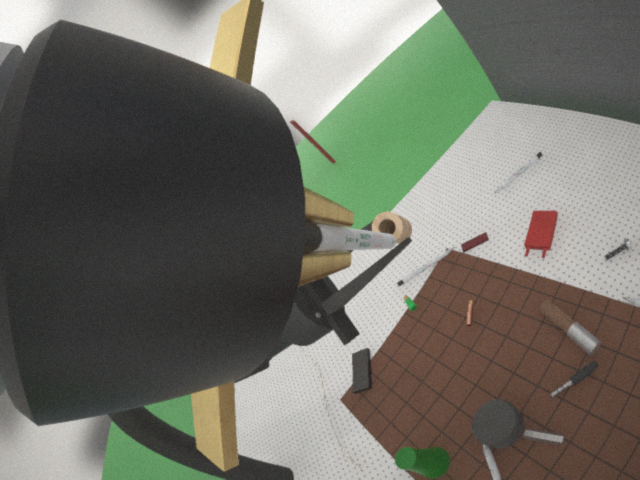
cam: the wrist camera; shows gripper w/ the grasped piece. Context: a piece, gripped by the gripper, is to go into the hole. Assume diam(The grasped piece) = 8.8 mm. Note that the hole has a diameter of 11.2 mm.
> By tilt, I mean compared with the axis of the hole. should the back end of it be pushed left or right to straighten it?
right
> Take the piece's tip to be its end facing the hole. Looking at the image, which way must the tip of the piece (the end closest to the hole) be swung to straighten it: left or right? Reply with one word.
left
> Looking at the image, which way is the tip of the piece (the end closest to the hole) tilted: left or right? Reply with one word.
right
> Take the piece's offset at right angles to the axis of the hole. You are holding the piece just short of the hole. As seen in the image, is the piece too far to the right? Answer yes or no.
Yes
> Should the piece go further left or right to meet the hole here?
left
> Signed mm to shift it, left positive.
6 mm
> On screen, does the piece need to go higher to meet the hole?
Yes
